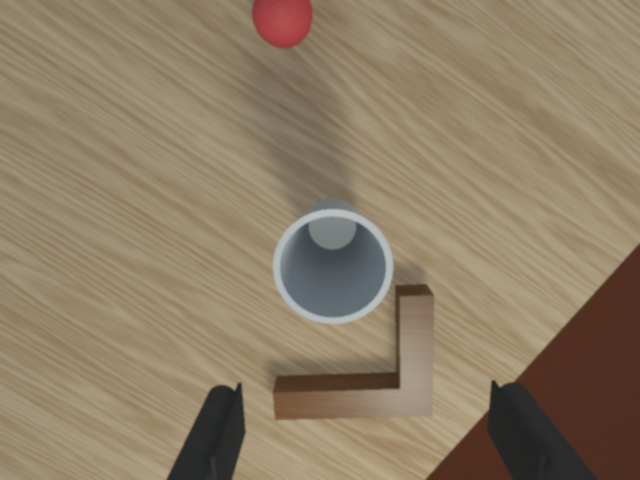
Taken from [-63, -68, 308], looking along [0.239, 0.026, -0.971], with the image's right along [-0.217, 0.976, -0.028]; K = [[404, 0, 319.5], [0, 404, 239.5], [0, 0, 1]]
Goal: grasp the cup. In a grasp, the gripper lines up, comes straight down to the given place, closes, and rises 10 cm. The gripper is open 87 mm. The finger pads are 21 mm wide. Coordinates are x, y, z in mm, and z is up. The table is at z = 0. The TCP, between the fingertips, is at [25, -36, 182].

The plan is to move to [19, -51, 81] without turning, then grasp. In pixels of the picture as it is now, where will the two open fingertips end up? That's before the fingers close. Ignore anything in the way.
[255, 285] and [401, 283]

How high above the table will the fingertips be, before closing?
81 mm

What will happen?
It's held firmly, and lifts cleanly.

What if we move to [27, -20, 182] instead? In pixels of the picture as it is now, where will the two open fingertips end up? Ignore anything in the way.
[284, 421] and [528, 419]

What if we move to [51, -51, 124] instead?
[229, 372] and [399, 371]
